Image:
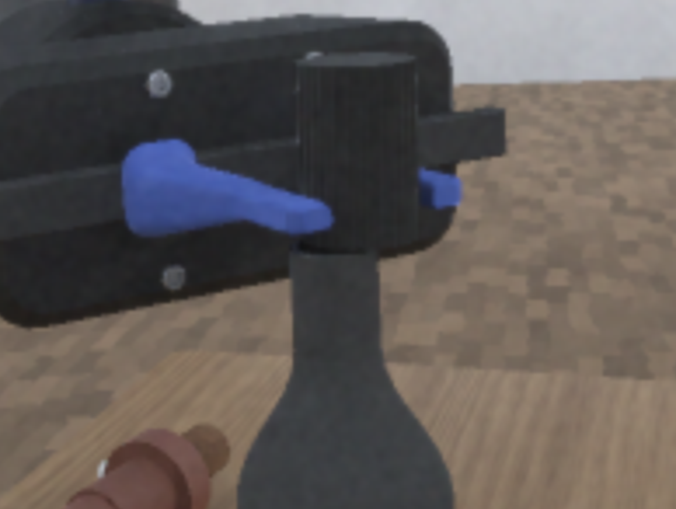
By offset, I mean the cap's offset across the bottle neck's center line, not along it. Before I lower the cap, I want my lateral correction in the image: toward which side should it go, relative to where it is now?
The left.
